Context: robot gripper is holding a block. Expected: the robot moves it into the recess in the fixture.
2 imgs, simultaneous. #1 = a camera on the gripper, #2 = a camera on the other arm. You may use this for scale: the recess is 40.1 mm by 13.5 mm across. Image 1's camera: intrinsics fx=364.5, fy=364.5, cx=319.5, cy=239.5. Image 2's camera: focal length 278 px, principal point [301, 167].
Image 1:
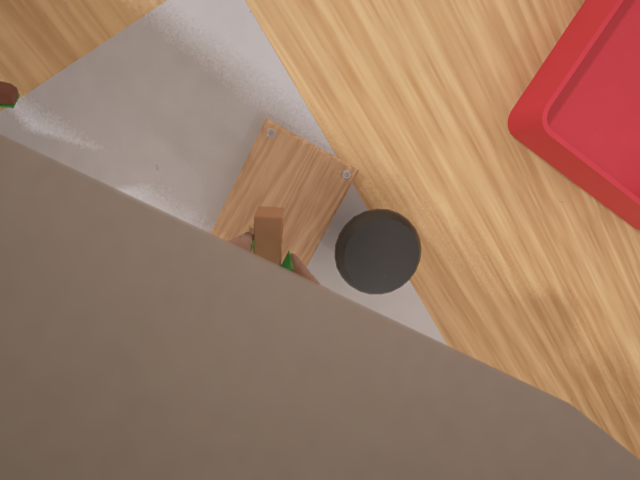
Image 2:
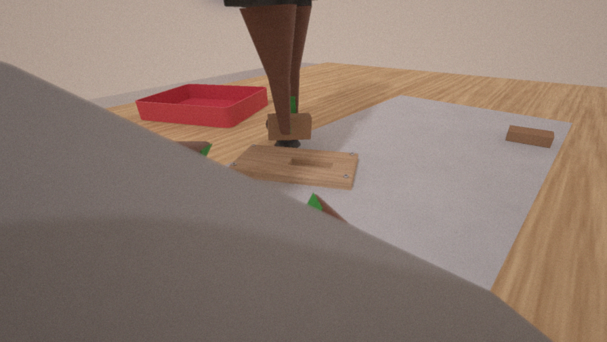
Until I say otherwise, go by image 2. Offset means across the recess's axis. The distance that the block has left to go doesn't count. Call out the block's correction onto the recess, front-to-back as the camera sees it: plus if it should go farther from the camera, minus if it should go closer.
-10.6 mm
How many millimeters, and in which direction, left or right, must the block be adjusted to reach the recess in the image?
18.4 mm, right
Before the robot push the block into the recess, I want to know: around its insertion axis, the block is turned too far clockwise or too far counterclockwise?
Too far counterclockwise
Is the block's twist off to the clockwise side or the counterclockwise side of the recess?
counterclockwise
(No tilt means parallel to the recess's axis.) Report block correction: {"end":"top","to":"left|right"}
{"end":"top","to":"left"}
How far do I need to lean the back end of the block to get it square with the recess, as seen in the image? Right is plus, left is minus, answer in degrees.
-4°
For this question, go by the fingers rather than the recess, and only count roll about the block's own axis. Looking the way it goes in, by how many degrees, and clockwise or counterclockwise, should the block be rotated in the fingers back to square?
It should be rotated 24° clockwise back to square.
